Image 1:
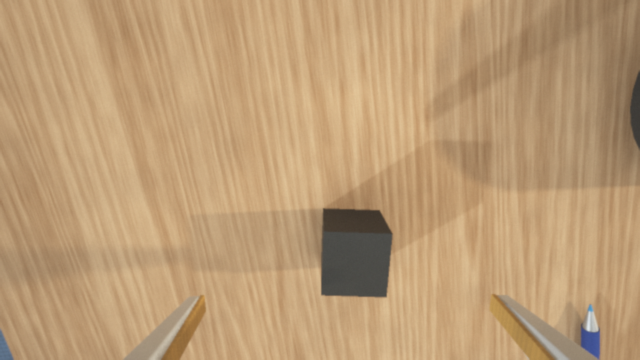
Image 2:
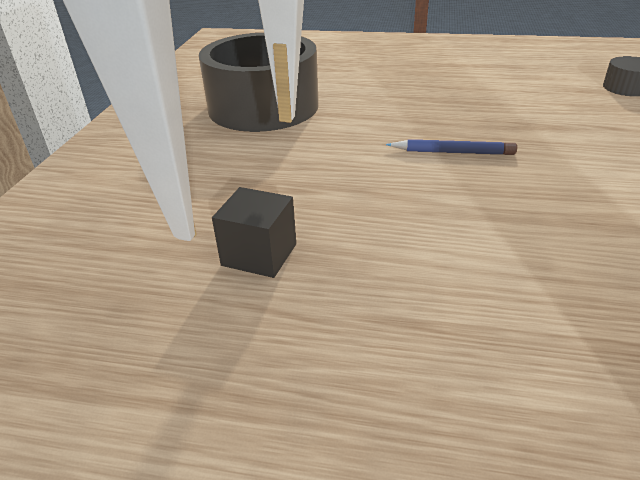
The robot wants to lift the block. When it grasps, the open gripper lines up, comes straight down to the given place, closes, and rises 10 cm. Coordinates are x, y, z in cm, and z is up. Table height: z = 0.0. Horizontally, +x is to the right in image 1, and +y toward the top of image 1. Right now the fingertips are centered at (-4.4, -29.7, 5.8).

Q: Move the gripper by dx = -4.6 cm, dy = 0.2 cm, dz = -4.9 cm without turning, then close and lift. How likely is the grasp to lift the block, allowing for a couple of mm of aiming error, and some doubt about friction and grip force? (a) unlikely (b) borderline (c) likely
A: a

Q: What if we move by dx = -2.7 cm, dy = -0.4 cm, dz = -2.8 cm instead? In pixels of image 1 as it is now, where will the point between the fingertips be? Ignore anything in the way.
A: (284, 272)
